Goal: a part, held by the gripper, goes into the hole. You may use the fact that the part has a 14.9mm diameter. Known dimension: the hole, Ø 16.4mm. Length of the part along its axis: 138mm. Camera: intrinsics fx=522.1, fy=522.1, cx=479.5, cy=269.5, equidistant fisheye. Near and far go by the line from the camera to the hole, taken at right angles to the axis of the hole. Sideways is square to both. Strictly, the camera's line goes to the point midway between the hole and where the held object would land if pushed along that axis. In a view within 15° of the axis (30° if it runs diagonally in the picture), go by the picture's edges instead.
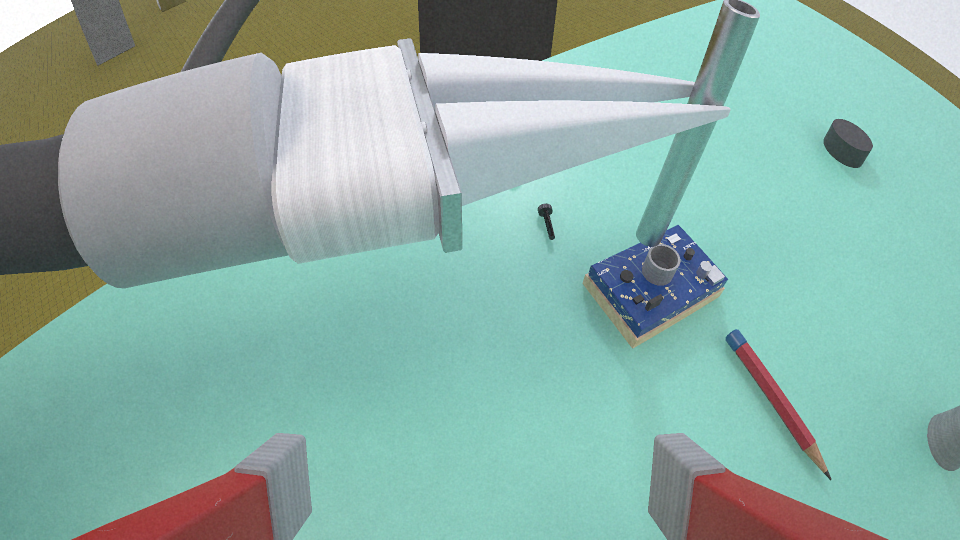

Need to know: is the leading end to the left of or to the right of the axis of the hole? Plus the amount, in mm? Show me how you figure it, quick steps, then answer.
Leading end at (648, 235), hole at (664, 257)
Gap along the axis ≈ 11.4 mm
Pushed straight in, it lands at (643, 249)
Its miss has a component of 22.6 px left
Scale that way ≈ 1.77 px/mm
Offset = 22.6 / 1.77 = 12.8 mm
=> left, 12.8 mm
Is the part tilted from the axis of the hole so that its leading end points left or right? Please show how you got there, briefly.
Leading end at (648, 235)
50 mm back along its center line: (677, 170)
If it were straight, that would be at (675, 167)
The difference has a component of 3.1 px right
At about 2.09 px/mm, that's 3.1 / 2.09 = 1.5 mm
Its back end leans asin(1.5 / 50) = 2° that way, so its leading end points left
=> left
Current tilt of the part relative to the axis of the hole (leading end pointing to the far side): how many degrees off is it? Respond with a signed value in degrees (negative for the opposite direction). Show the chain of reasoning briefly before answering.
Leading end at (648, 235)
50 mm back along its center line: (677, 170)
If it were straight, that would be at (675, 167)
The difference has a component of 1.8 px to the near side
At about 1.27 px/mm, that's 1.8 / 1.27 = 1.4 mm
Its back end leans asin(1.4 / 50) = 2° that way, so its leading end points to the far side
=> 2
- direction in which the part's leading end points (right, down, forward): [-0.04, 0.57, 0.82]
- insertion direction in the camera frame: [-0.02, 0.60, 0.80]
